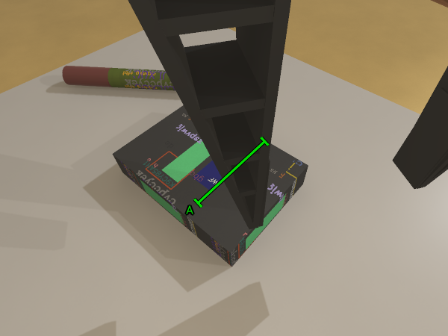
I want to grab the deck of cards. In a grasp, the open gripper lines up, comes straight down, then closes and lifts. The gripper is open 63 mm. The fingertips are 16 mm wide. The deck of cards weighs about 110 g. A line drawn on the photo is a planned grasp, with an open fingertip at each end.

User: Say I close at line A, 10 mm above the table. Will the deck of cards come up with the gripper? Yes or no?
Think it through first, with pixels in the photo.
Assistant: Open fingertips: (198, 202) and (264, 141)
Way in: a finger hits the deck of cards at (186, 187).
Answer: No
